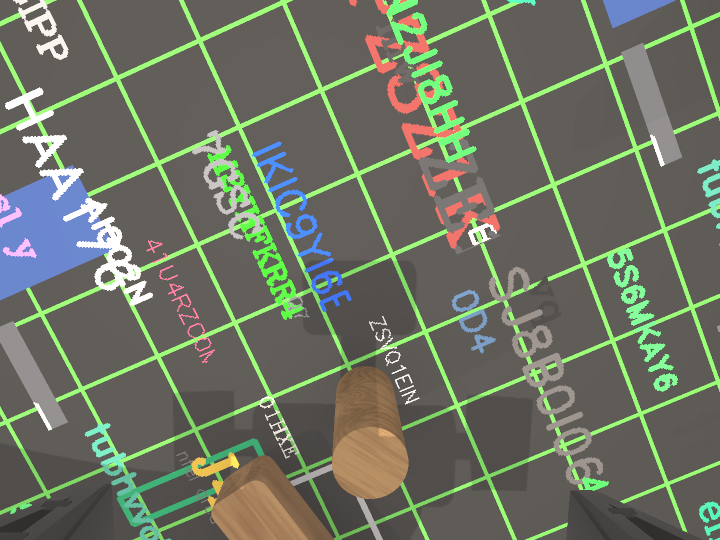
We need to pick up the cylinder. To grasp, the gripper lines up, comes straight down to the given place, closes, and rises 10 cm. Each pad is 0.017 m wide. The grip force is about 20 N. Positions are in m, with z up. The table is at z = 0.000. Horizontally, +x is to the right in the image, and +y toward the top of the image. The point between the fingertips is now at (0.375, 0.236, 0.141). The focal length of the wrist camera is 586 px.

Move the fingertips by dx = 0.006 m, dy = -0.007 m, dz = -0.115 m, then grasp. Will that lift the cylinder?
Yes.

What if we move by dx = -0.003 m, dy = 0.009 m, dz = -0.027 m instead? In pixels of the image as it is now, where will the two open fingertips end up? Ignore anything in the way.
(142, 429) and (520, 435)

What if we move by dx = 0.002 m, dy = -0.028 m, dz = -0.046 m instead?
(185, 516) and (513, 520)

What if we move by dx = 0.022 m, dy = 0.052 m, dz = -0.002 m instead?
(205, 281) and (677, 291)

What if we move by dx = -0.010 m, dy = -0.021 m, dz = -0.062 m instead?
(161, 469) and (464, 473)
